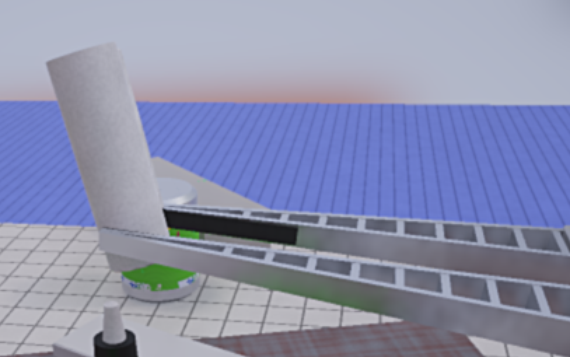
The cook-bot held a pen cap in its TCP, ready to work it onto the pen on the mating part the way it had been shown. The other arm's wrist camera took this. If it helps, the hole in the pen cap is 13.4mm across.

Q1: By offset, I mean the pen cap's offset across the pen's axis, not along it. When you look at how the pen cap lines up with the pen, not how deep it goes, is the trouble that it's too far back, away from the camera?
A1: No
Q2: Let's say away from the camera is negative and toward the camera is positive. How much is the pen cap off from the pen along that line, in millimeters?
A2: +2.2 mm
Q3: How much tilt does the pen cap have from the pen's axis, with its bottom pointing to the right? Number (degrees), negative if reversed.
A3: 12
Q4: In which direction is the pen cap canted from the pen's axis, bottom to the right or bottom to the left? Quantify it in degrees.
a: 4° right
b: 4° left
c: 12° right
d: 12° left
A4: c
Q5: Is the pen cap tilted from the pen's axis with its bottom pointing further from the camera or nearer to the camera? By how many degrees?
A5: Nearer, 12°
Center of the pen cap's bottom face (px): [141, 261]
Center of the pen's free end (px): [111, 304]
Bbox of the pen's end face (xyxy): [103, 301, 118, 307]
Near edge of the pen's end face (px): [111, 307]
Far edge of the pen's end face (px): [110, 301]
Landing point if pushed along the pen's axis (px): [145, 305]
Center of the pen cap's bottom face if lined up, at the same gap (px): [106, 260]
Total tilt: 17°
